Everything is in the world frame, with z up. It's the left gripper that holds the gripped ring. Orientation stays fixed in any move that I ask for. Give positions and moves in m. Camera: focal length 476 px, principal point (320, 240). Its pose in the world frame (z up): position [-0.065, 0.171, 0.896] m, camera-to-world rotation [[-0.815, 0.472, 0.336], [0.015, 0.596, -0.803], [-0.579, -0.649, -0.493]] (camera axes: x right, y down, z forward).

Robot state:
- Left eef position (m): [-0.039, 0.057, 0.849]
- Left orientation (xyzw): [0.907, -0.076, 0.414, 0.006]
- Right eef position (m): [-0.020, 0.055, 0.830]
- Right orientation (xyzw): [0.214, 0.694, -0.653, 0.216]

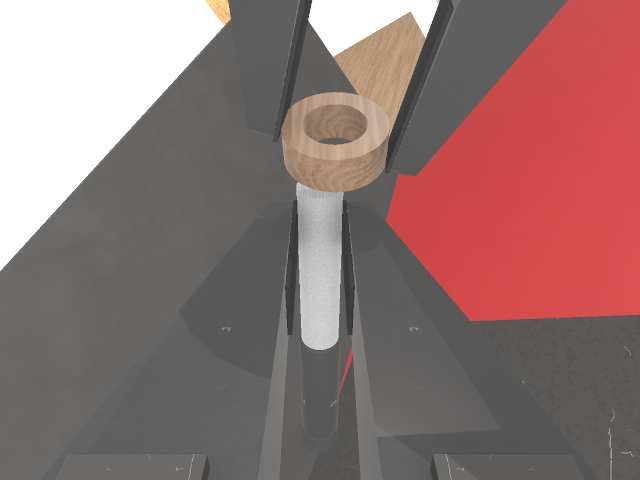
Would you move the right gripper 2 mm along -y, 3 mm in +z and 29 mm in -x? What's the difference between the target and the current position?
[-0.029, -0.002, 0.003]
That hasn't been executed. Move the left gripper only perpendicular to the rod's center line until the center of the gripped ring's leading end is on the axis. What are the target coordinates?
[-0.036, 0.054, 0.851]
